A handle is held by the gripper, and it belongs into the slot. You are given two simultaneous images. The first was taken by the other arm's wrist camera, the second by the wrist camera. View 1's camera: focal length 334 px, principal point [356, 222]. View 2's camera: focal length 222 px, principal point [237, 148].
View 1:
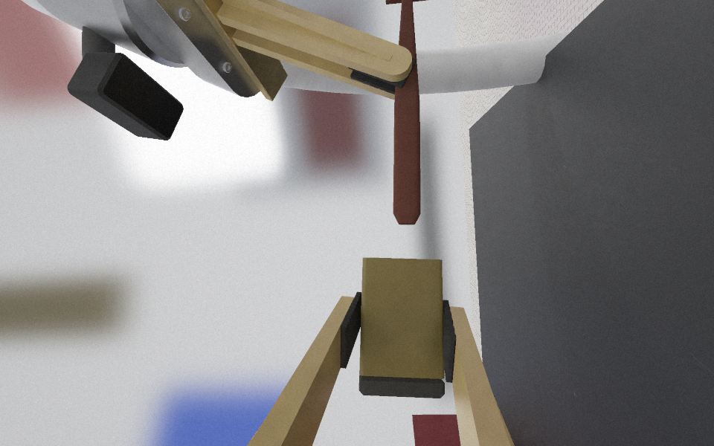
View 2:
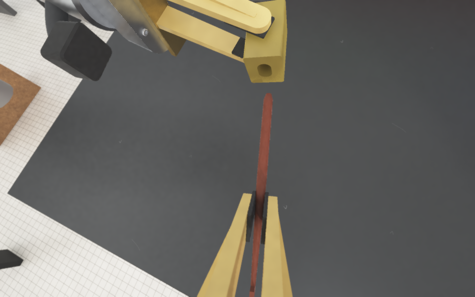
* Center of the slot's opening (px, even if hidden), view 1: [399, 261]
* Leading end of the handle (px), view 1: [406, 224]
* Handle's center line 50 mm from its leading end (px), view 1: [406, 103]
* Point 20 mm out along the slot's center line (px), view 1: [399, 207]
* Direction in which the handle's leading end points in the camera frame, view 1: [-0.03, 0.98, -0.21]
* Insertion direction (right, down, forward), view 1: [-0.03, 0.98, -0.21]
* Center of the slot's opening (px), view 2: [264, 70]
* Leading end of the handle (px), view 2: [268, 95]
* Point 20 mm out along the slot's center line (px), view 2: [262, 102]
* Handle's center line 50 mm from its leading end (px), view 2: [261, 181]
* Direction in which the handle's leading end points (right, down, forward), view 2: [0.11, -0.97, 0.22]
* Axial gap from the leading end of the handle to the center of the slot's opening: 14.4 mm
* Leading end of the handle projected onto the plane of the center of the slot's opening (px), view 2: [270, 73]
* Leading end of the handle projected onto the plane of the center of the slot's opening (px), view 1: [406, 262]
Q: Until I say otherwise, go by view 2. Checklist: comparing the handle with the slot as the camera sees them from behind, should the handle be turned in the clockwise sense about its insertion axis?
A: No
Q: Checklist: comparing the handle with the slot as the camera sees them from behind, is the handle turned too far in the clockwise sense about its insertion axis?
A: Yes
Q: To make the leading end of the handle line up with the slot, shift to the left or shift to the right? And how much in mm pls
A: Left, 3.5 mm
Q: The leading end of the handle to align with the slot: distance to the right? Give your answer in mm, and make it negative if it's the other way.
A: -3.5
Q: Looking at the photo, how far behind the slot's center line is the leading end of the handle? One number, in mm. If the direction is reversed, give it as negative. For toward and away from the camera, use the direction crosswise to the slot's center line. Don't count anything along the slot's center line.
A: 2.4
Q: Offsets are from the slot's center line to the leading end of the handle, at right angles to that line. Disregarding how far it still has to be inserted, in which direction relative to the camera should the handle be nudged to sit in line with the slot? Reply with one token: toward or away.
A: toward
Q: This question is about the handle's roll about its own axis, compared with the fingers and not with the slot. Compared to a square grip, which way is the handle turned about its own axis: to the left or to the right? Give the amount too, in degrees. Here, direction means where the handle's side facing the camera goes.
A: 0°
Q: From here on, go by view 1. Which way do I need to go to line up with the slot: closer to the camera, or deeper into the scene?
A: Closer to the camera.
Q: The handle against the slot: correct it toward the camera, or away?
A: toward the camera
